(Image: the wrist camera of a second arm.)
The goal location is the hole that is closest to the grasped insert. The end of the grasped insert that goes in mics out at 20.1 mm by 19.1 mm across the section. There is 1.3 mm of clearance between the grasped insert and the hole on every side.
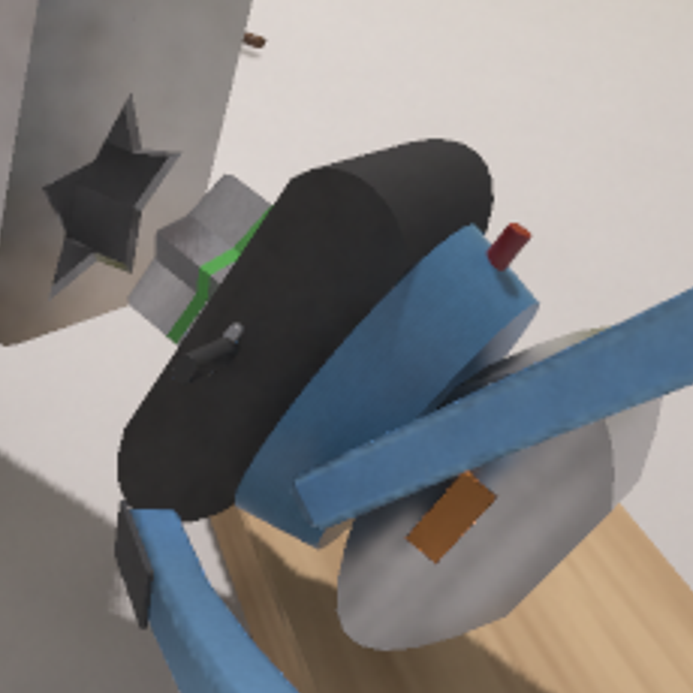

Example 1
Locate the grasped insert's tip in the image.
(182, 239)
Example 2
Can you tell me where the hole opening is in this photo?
(108, 203)
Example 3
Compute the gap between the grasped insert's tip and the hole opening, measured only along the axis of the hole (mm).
11.1
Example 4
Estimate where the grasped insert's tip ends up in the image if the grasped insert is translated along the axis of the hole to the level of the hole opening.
(114, 208)
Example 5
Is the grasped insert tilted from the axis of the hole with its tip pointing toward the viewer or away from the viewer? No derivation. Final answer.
toward
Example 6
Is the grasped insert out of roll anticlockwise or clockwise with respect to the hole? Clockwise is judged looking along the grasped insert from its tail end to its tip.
clockwise
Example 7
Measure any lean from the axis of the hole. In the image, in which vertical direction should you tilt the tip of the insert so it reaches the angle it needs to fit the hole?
Down
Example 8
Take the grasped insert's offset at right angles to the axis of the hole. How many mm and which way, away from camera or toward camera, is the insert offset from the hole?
1.8 mm away from the camera.
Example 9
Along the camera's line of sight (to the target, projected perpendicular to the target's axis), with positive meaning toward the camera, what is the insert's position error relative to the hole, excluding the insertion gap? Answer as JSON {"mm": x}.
{"mm": -1.8}
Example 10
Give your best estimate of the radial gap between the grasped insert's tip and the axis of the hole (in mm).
1.8
